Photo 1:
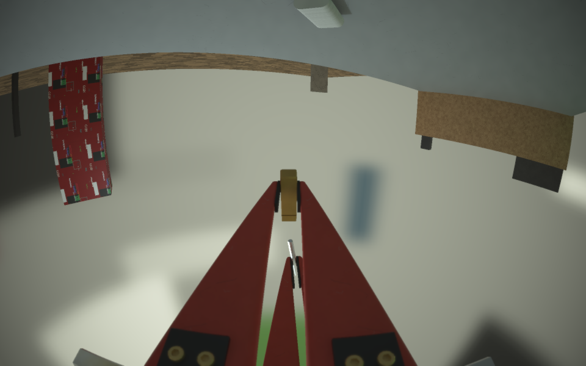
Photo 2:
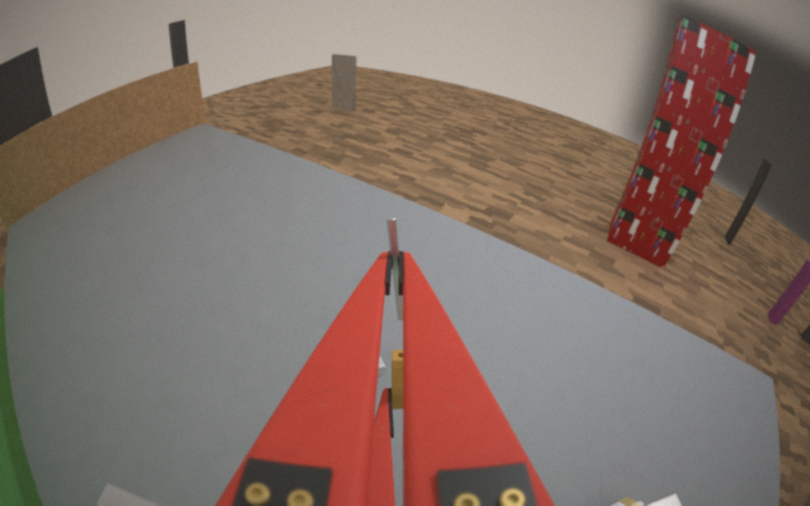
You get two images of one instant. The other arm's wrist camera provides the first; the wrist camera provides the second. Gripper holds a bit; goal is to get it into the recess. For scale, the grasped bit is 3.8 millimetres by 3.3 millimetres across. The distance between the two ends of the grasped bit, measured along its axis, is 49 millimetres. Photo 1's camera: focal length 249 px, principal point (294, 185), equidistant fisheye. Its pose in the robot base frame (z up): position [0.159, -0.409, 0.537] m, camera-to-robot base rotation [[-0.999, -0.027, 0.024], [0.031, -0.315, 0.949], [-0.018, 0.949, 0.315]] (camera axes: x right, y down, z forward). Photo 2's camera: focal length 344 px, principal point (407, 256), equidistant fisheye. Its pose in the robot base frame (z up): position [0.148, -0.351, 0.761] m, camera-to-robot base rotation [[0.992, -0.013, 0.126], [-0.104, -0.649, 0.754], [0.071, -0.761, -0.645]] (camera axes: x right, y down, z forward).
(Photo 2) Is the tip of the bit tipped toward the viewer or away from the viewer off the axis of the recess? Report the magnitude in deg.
0 degrees
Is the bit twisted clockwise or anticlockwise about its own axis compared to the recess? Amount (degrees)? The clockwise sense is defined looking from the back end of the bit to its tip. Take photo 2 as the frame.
Can't tell exactly from this view: somewhere between 9 degrees clockwise and 43 degrees anticlockwise. A closer look or another angle would help.
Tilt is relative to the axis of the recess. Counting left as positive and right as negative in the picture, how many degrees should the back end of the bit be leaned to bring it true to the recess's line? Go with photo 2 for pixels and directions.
-7°
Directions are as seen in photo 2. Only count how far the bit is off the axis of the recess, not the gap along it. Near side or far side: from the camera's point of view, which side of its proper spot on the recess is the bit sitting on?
Near side
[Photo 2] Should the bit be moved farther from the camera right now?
Yes
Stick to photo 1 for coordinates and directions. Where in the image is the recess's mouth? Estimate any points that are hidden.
(289, 216)
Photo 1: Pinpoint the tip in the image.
(290, 240)
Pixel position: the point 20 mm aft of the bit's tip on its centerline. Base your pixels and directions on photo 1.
(293, 256)
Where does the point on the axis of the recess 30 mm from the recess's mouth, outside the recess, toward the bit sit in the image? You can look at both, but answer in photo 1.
(289, 244)
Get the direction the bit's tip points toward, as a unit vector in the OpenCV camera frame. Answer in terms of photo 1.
[-0.11, -0.78, -0.61]
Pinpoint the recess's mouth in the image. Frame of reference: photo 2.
(401, 354)
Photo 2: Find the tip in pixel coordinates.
(401, 319)
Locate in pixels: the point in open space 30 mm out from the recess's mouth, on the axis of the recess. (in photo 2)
(403, 304)
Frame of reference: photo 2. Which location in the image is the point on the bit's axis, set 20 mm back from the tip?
(397, 281)
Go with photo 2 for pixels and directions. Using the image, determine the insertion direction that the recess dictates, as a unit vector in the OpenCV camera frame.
[-0.03, 0.93, 0.36]
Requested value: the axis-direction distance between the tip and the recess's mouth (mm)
23.2 mm
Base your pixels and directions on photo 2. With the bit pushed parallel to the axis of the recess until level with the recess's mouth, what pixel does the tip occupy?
(400, 357)
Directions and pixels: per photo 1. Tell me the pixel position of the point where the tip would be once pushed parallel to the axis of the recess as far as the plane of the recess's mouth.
(290, 219)
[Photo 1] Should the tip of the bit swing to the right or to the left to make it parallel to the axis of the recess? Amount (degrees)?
Right, 7 degrees
